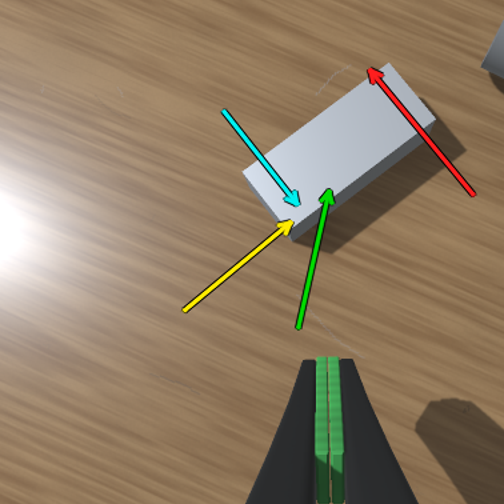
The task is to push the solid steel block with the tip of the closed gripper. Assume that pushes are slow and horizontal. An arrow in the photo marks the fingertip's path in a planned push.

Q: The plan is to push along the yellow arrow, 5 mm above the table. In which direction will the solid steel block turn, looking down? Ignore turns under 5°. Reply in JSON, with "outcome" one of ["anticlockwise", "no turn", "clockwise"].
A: {"outcome": "no turn"}
